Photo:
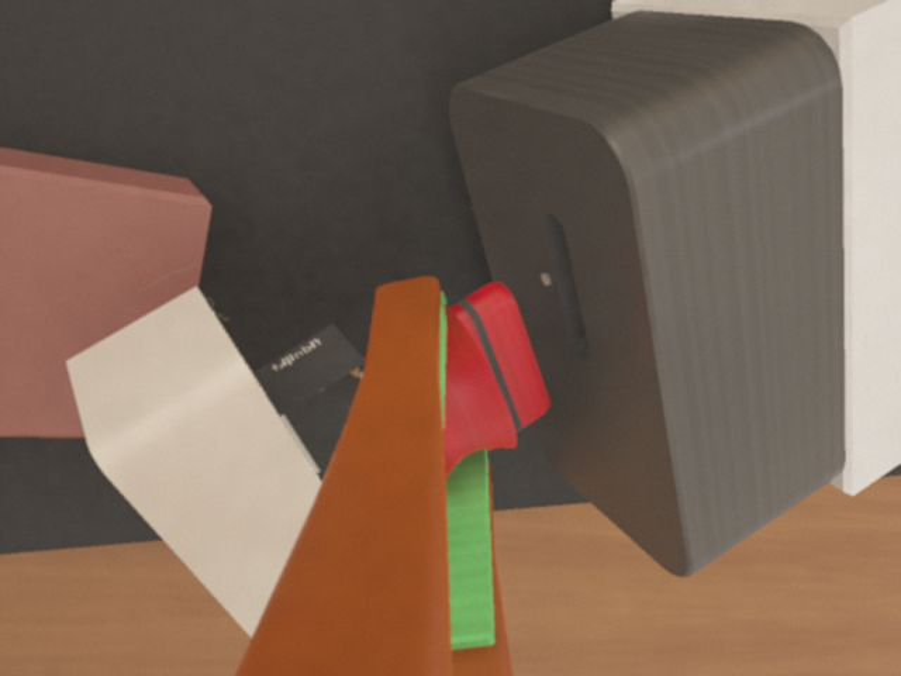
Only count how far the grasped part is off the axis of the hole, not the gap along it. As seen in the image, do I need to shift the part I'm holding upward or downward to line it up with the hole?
upward
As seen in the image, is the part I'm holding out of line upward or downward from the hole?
downward
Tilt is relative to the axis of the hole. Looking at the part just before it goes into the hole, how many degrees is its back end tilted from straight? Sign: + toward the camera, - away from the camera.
-4°
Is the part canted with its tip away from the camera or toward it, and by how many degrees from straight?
Tip toward the camera, 4°
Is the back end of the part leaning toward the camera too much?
No
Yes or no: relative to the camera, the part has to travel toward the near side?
No
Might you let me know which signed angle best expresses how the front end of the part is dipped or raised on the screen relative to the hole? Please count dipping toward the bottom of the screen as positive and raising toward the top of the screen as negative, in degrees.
-5°
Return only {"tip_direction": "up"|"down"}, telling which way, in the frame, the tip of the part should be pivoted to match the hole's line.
{"tip_direction": "down"}
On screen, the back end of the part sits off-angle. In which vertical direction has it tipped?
Down
